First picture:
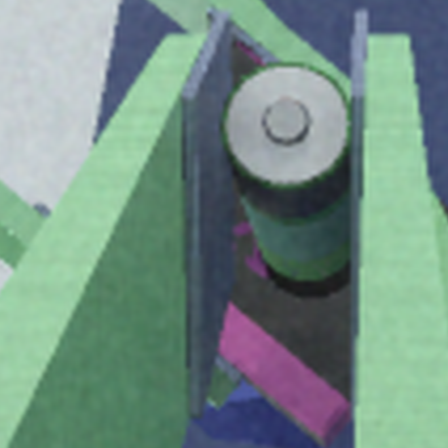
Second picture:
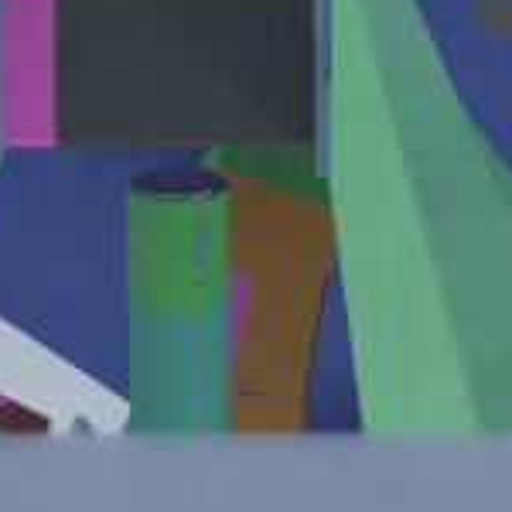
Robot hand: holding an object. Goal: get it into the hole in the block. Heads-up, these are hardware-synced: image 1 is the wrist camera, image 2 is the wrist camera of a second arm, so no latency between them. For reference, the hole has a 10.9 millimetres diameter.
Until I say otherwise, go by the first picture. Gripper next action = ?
It's lined up and straight, so guide it straight in.
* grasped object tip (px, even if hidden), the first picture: x=307, y=230
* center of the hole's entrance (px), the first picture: x=311, y=248
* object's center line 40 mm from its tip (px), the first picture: x=289, y=136
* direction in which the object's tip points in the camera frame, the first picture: [0.05, 0.32, 0.95]
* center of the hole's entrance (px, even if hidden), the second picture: x=178, y=82
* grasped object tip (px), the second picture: x=178, y=180
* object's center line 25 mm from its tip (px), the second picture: x=178, y=412
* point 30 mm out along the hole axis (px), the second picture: x=179, y=362
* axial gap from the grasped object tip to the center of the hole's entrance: 10 mm
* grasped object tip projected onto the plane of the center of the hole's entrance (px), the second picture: x=178, y=82
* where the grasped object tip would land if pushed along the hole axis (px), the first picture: x=311, y=248
